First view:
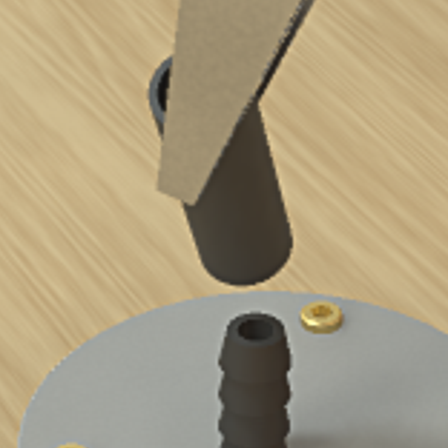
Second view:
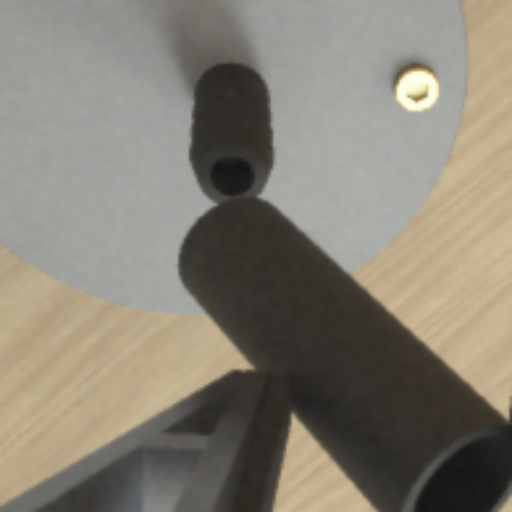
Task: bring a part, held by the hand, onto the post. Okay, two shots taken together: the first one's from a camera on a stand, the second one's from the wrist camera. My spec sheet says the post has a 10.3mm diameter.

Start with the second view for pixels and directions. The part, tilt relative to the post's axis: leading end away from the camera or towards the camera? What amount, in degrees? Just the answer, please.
Towards, 1.2°
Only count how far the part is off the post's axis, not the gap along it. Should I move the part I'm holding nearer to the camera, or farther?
I should move it nearer.
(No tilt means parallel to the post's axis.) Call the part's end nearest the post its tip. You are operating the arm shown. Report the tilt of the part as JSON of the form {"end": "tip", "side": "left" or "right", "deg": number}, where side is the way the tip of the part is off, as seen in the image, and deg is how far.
{"end": "tip", "side": "left", "deg": 26.9}
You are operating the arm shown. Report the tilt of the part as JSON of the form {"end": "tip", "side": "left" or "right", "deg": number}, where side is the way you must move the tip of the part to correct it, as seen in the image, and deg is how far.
{"end": "tip", "side": "right", "deg": 26.9}
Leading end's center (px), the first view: (245, 246)
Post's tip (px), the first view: (255, 329)
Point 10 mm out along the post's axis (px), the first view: (256, 272)
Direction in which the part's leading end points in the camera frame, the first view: [0.27, 0.43, 0.86]
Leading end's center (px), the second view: (233, 250)
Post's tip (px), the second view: (232, 176)
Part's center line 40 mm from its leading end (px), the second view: (461, 485)
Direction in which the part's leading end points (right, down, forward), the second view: [-0.58, -0.50, 0.64]
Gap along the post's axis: 14.2 mm
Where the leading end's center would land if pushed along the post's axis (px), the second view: (232, 188)
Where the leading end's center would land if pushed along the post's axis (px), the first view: (244, 328)
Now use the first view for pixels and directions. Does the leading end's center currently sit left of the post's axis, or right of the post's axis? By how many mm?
Left, 1.5 mm
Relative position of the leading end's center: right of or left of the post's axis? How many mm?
Left, 1.5 mm
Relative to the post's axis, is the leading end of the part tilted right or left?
Right
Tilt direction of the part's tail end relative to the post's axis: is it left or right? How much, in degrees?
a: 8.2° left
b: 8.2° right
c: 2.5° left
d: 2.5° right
a
